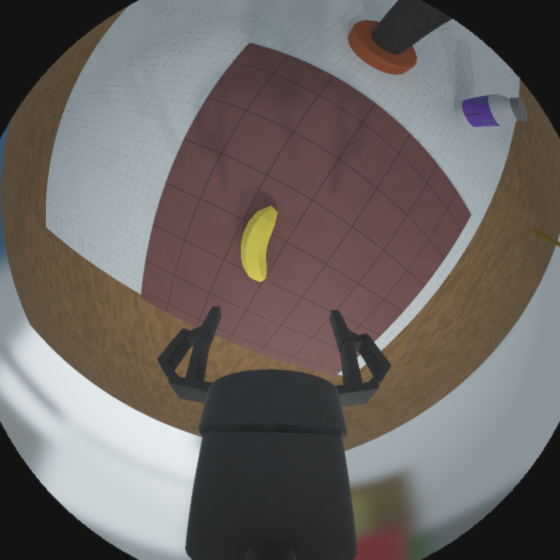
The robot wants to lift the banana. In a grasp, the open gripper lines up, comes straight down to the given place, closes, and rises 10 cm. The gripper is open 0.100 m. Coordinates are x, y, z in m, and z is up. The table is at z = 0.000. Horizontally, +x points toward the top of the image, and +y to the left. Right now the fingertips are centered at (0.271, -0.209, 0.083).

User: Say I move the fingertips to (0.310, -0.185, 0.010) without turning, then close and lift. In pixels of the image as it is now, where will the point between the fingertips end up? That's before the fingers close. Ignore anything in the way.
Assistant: (255, 245)

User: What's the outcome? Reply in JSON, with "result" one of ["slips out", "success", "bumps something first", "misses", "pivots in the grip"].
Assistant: {"result": "success"}

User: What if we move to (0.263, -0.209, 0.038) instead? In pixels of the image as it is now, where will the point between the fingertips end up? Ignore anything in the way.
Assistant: (276, 294)

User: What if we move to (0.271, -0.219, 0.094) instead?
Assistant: (286, 321)

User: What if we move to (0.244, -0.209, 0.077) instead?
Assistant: (275, 330)

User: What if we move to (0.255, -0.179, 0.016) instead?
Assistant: (252, 289)
